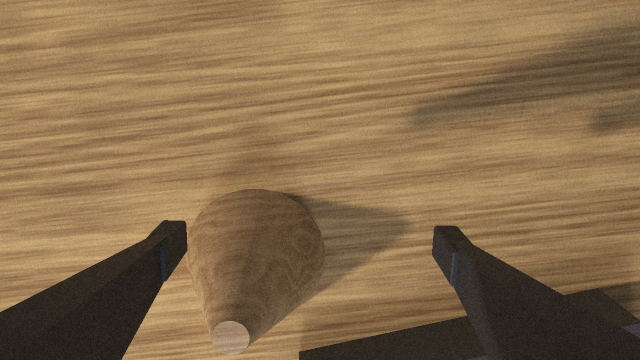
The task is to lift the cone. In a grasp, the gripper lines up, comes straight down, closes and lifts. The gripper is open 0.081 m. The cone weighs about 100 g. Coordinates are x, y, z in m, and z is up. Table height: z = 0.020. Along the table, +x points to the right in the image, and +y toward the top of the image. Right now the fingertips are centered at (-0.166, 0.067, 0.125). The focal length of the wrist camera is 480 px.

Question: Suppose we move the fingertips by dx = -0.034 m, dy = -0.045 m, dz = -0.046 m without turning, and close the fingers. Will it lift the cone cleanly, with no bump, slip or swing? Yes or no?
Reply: Yes

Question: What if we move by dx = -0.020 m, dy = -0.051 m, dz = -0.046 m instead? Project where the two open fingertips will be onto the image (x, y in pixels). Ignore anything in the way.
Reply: (176, 309) and (357, 312)

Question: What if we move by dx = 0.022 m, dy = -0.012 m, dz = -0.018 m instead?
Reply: (261, 251) and (478, 255)
